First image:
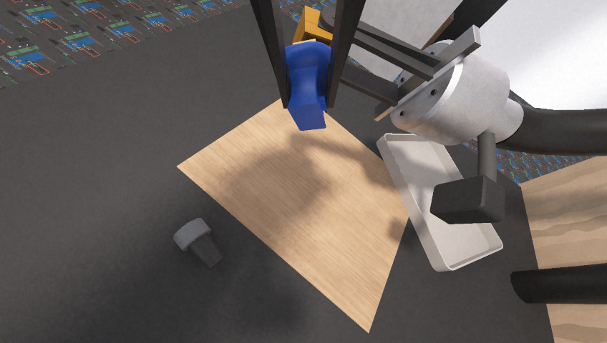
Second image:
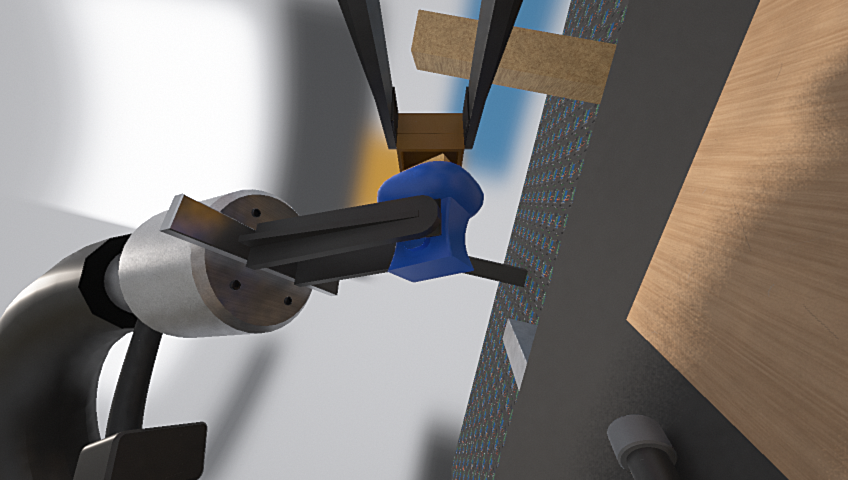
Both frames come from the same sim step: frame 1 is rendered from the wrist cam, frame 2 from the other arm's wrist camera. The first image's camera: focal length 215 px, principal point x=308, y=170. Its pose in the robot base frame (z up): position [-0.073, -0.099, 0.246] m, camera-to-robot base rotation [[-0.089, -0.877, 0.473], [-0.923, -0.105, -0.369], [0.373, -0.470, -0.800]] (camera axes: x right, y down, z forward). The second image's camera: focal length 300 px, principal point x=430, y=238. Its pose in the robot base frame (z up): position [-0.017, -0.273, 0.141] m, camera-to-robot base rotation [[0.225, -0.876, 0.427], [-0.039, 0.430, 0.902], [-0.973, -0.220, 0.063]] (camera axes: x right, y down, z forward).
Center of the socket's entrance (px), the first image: x=312, y=53
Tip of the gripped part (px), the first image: x=308, y=54
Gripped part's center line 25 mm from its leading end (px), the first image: x=308, y=82
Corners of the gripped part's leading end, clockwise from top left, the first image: x=293, y=42, x=315, y=38, x=320, y=64, x=302, y=67
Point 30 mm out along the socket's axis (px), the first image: x=312, y=87
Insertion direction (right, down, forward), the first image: [0.00, -0.96, 0.28]
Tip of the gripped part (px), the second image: x=430, y=170
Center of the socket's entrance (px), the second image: x=430, y=164
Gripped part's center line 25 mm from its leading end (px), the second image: x=430, y=213
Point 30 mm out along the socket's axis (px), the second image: x=430, y=216
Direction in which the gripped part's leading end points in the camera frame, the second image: [0.00, -0.90, 0.43]
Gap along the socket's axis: 1.3 mm
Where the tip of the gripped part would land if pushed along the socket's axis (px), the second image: x=430, y=168
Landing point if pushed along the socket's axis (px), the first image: x=308, y=52
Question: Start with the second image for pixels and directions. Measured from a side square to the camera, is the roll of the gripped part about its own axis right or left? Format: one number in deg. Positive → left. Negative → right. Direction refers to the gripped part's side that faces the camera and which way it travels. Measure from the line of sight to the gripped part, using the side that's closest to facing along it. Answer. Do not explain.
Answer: 33
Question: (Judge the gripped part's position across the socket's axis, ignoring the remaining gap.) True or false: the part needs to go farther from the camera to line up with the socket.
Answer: False
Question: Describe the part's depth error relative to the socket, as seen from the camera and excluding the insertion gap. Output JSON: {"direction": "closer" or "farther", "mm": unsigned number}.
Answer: {"direction": "farther", "mm": 3.2}
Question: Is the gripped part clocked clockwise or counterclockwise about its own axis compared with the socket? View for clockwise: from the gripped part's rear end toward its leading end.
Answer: Counterclockwise
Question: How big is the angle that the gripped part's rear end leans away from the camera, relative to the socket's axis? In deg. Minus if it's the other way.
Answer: 0
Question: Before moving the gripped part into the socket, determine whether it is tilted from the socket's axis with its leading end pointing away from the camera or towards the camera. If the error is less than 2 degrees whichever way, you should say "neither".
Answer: neither
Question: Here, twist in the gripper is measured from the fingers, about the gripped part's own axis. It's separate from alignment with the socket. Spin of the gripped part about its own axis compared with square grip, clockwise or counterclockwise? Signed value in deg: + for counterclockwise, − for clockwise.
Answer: 13
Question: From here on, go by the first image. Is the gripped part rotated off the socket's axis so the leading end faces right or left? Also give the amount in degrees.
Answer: 0 degrees
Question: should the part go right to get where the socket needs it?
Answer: yes
